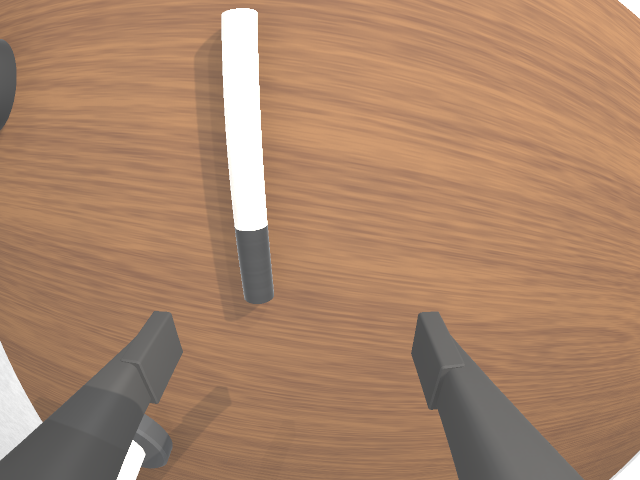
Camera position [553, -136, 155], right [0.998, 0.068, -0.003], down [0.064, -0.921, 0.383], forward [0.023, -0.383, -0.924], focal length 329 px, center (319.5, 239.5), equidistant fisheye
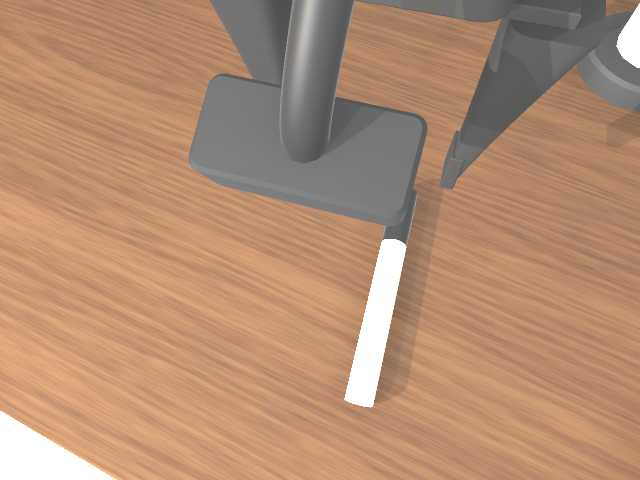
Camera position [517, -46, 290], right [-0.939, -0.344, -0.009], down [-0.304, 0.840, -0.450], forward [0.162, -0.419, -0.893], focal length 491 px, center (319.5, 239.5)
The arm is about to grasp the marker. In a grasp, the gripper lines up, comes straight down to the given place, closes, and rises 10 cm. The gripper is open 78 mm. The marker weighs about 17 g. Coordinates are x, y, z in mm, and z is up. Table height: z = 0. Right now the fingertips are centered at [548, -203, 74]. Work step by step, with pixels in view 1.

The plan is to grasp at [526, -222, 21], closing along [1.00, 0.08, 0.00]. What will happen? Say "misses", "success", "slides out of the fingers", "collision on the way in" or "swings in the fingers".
Open fingertips: [180, 291] and [334, 292]
Their height above the table: 21 mm
Way in: clear.
Between the pads: nothing. They close 4 mm short of it.
Answer: misses
